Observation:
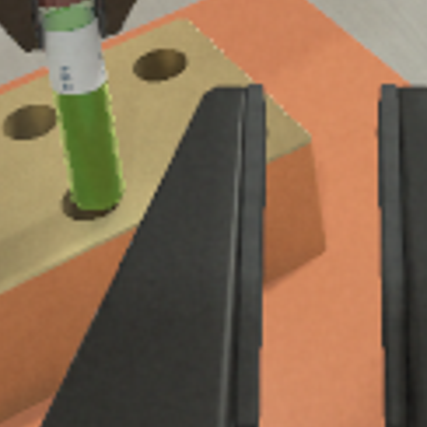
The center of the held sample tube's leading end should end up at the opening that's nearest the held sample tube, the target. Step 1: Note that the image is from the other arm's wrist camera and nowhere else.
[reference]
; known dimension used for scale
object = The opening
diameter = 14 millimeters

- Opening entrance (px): [91, 199]
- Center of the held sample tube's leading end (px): [99, 196]
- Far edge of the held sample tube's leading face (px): [95, 184]
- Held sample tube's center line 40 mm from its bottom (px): [71, 38]
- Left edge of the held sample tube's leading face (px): [75, 202]
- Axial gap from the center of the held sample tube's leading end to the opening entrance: 3.6 mm
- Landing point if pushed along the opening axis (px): [102, 208]

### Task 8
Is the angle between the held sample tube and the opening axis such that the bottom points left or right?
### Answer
Left

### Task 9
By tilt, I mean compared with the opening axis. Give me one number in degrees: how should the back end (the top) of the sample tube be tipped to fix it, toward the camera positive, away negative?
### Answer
+7°

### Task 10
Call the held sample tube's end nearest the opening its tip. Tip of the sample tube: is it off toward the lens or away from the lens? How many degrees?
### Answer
Toward the lens, 7°

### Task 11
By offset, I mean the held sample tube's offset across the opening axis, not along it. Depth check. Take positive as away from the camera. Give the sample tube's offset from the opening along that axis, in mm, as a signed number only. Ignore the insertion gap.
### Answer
-4.1

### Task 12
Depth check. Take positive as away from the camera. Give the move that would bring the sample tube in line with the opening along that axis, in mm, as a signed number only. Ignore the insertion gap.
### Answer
+4.1
